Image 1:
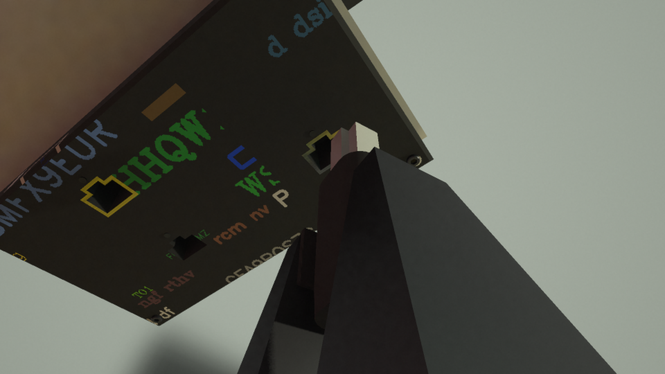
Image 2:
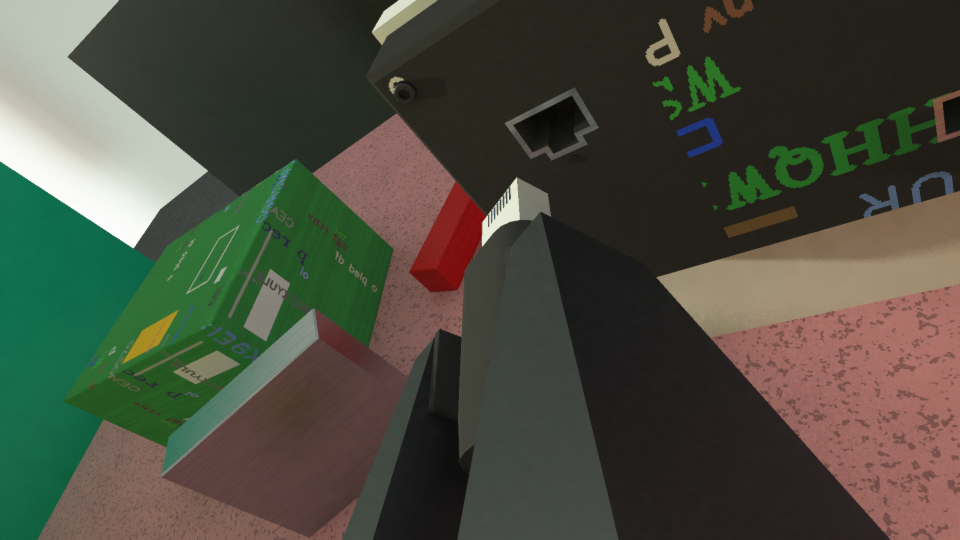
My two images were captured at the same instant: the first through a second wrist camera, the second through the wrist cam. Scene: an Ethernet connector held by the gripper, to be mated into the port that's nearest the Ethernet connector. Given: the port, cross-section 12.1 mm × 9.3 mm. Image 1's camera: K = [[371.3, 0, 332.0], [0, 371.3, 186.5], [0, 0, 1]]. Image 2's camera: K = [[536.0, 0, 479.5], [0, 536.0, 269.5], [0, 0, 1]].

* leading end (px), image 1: (354, 142)
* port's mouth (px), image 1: (329, 152)
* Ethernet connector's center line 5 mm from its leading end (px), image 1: (354, 154)
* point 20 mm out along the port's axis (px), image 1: (338, 193)
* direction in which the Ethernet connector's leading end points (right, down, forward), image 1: [0.01, -0.69, 0.73]
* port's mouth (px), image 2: (551, 125)
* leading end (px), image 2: (514, 207)
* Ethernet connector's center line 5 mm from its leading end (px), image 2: (515, 224)
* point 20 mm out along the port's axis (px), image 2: (544, 199)
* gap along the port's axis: 12 mm
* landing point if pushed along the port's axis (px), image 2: (520, 166)
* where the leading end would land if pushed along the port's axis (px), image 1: (347, 121)
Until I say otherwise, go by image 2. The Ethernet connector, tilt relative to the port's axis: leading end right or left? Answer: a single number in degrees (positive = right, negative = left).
-7
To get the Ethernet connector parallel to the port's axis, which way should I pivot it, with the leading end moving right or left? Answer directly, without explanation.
right
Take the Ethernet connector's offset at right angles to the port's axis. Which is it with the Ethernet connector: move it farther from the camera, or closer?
Move it closer to the camera, 10 mm.
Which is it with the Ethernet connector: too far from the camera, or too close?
Too far from the camera, 10 mm.
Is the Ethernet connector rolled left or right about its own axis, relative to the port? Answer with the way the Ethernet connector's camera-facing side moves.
left
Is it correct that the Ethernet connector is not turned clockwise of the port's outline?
Yes
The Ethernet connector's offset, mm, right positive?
-5 mm
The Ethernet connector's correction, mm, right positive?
5 mm
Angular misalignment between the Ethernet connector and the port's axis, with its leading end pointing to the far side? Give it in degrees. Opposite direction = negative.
6
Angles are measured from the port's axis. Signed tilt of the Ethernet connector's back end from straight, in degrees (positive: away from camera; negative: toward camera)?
-6°
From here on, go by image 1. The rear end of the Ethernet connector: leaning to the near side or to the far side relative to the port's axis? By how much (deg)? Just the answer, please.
4 degrees to the far side
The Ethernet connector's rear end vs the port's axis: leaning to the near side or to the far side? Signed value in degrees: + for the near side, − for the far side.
-4
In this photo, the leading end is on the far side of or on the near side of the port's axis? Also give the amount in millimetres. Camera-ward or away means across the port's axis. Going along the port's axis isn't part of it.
9 mm to the near side
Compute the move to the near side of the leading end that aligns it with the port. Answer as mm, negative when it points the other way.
-9
